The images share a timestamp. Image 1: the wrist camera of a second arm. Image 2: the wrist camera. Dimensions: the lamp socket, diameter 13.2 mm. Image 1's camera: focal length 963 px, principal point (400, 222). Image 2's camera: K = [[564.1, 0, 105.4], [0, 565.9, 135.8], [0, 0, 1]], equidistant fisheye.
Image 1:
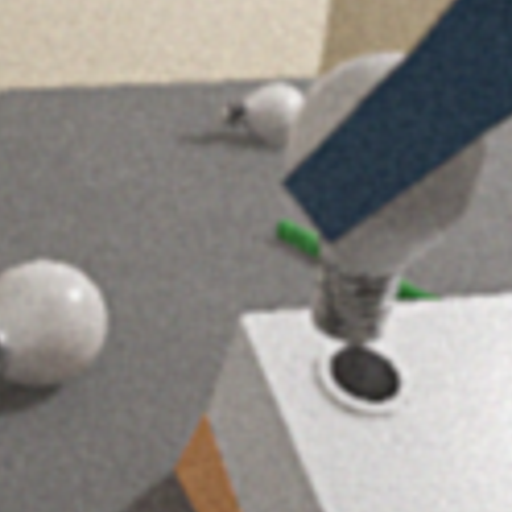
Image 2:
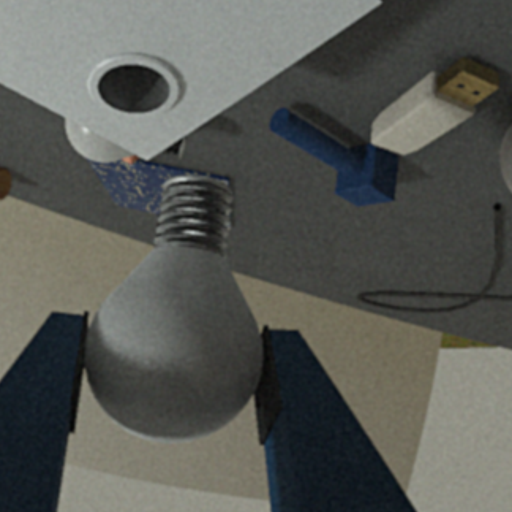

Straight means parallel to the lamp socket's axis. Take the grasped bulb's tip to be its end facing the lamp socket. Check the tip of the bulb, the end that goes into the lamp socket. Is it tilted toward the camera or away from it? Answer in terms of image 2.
Toward the camera
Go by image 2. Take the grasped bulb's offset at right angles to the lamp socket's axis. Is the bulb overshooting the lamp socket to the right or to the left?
right
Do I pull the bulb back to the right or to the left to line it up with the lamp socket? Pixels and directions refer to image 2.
left
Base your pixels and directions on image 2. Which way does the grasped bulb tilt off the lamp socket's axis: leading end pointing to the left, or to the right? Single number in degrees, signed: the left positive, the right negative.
-6
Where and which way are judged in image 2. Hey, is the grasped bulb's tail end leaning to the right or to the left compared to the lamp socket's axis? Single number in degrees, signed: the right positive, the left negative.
-6
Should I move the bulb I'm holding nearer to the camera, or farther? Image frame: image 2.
I should move it nearer.
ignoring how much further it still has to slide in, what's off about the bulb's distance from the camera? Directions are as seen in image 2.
it's too far
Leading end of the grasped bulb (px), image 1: (347, 323)
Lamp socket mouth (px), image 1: (365, 373)
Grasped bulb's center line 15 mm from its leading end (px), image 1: (368, 235)
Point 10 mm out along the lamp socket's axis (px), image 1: (384, 332)
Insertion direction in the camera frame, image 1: [-0.33, 0.76, 0.56]
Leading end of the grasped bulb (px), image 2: (198, 188)
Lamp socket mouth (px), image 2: (133, 89)
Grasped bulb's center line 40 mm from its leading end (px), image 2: (159, 436)
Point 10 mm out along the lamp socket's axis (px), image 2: (129, 133)
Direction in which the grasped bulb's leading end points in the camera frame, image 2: [0.19, -0.87, 0.45]
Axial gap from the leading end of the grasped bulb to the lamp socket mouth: 17.9 mm
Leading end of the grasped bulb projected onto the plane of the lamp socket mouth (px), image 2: (197, 106)
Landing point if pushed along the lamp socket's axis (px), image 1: (312, 402)
